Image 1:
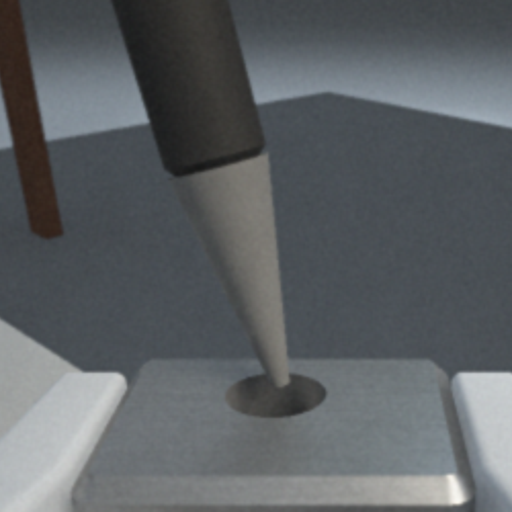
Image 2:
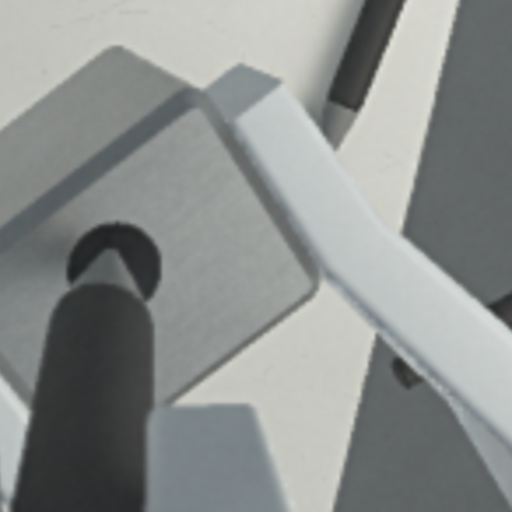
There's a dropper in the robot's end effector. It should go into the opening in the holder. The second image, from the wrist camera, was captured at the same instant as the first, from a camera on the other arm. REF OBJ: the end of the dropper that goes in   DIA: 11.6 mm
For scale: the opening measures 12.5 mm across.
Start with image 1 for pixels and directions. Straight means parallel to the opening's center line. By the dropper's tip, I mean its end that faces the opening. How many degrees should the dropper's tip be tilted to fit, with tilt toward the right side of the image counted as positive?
-12.7°

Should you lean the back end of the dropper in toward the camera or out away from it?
toward

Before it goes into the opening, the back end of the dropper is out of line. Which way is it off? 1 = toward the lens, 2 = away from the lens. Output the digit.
2

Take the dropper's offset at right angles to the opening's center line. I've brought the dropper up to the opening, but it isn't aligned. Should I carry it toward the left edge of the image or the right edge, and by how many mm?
The left edge, 0.7 mm

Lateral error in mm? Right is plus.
0.7 mm

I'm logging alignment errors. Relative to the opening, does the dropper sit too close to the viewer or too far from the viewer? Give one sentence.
It sits too far from the viewer.

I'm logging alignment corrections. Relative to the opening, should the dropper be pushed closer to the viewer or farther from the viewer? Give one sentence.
It should be pushed closer to the viewer.
